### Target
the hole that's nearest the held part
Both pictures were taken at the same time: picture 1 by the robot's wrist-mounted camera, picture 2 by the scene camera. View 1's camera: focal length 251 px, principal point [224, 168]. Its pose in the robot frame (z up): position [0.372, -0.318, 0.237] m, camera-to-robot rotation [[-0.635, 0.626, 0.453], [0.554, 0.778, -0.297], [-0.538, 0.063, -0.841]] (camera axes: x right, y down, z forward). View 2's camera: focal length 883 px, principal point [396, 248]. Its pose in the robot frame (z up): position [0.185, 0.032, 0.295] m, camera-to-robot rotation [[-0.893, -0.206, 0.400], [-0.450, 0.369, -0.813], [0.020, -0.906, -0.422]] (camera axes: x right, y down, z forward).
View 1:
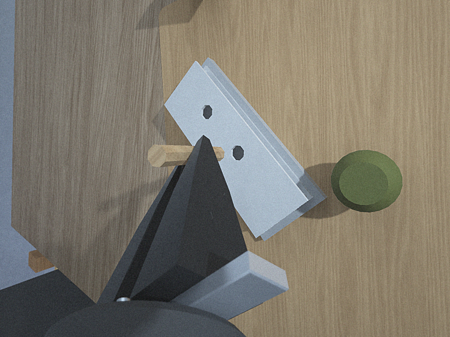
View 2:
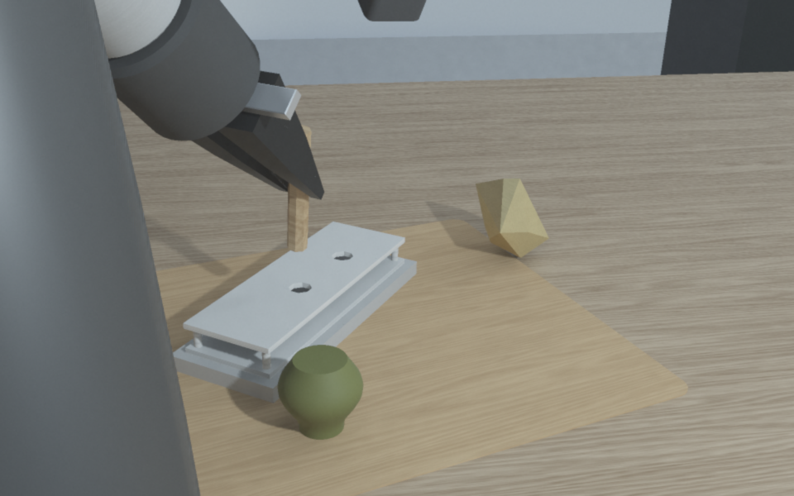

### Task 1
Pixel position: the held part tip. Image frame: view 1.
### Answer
[217, 153]
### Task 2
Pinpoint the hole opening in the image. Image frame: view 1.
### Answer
[237, 153]
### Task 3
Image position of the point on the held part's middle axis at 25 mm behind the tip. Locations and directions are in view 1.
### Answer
[204, 154]
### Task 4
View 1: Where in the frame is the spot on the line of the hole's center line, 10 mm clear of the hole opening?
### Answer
[231, 153]
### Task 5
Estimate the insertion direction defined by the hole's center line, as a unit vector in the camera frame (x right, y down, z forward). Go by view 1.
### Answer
[0.54, -0.06, 0.84]
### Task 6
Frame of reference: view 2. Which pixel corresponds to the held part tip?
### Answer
[297, 246]
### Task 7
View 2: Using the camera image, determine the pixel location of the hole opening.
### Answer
[300, 287]
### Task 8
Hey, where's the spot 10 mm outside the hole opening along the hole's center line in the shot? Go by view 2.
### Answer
[299, 273]
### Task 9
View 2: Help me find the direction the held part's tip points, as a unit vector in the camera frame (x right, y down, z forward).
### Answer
[-0.08, 0.83, 0.56]
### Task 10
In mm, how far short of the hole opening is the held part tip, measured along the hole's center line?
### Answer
27.9 mm
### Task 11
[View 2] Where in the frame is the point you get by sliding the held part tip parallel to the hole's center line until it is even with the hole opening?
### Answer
[298, 285]
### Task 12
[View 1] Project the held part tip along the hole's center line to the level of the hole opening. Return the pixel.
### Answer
[234, 153]
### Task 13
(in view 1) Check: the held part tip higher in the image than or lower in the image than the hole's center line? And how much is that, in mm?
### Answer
0.3 mm lower
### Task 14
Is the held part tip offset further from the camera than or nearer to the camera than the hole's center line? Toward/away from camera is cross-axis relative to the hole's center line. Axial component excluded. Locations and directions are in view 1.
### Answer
Further
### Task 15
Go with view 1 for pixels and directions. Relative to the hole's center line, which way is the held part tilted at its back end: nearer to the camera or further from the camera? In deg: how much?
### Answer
10 deg nearer
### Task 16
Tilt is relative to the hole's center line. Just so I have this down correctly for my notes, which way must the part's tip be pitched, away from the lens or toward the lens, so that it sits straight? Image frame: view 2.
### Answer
Toward
